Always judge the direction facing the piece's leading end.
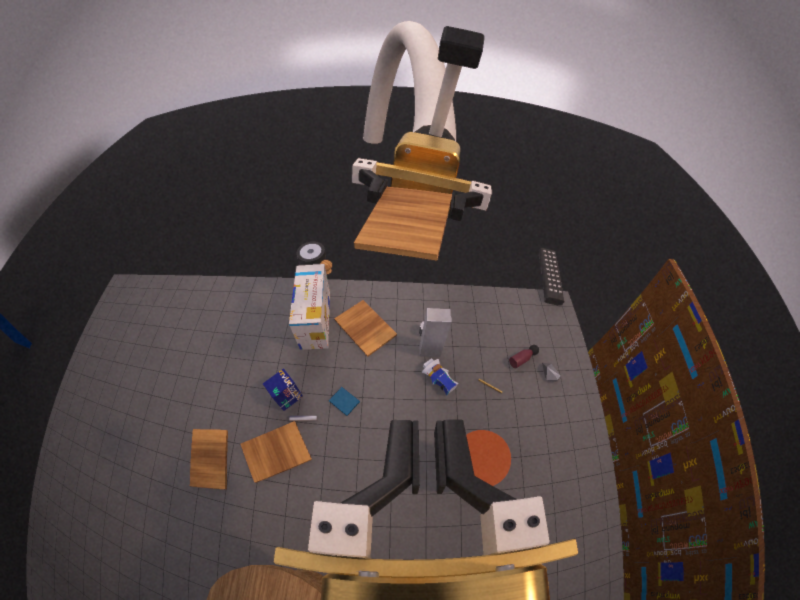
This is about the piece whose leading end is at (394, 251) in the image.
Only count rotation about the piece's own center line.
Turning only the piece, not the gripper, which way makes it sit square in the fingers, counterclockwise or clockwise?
clockwise
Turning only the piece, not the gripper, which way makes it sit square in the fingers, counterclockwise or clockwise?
clockwise
